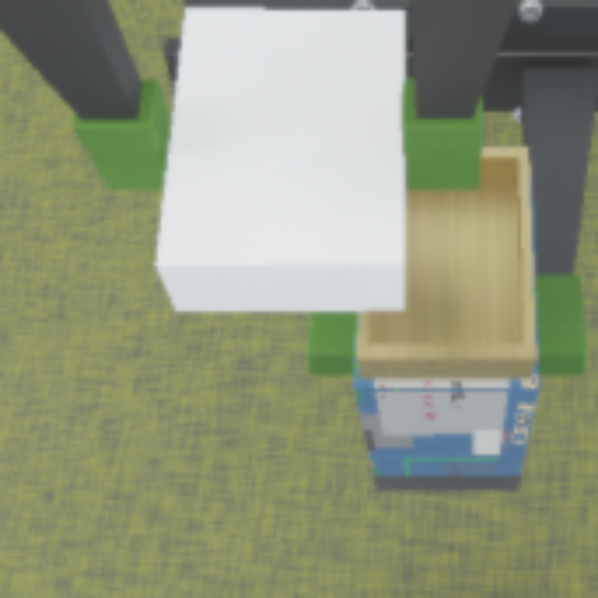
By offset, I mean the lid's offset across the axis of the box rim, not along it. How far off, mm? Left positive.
20.1 mm
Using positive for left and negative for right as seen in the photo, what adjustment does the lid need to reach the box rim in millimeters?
-20.1 mm
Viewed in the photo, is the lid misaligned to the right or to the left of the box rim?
Left
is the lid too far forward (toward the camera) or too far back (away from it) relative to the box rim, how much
too far back, 9.2 mm
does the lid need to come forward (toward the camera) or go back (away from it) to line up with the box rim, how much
forward, 9.2 mm
